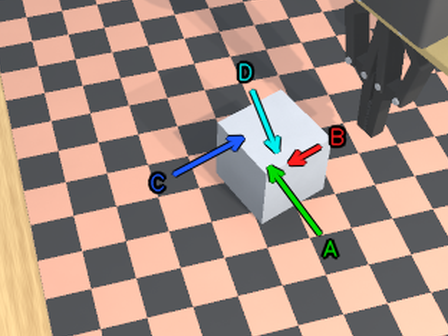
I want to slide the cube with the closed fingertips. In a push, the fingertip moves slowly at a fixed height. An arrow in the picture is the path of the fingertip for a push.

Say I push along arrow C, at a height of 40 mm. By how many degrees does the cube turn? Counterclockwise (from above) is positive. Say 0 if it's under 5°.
-8

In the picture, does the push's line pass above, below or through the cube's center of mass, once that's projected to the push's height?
Above it

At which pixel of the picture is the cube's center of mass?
(271, 156)

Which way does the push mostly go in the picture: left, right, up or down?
right

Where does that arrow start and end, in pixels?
From (175, 173) to (241, 138)
